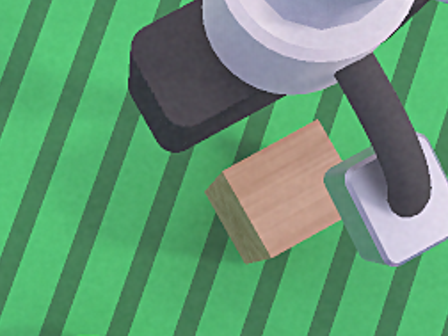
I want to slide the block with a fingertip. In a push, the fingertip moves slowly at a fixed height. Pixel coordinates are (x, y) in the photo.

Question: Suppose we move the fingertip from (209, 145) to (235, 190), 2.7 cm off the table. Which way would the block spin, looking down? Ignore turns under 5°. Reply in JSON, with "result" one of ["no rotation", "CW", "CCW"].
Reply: {"result": "CCW"}
